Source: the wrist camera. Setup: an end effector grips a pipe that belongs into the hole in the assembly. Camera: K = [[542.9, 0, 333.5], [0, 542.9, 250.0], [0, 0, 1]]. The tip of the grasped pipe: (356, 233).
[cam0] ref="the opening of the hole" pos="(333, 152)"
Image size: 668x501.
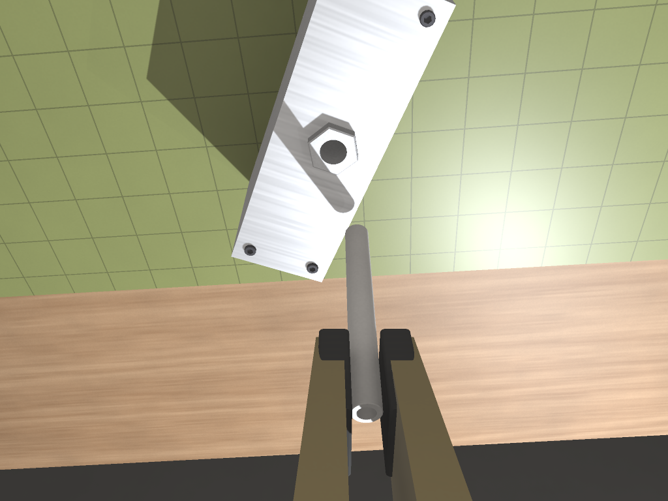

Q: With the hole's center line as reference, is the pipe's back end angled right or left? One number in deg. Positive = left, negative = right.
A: -0.1
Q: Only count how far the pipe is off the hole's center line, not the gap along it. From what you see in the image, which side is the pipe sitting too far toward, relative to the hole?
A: The right
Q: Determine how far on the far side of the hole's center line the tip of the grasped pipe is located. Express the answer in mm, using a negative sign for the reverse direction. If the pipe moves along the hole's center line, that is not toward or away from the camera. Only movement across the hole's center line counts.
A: 27.5
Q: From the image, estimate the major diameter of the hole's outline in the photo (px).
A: 27
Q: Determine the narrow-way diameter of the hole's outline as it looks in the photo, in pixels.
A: 24
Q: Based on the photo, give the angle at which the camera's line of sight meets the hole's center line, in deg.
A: 27.8
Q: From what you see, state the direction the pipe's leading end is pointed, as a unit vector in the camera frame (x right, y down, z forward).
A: [0.00, -0.61, 0.79]
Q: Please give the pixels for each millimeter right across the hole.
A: 3.3
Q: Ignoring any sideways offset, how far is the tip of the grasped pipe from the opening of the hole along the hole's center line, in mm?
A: 4.0 mm
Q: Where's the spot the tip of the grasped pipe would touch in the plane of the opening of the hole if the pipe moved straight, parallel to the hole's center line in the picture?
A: (356, 226)
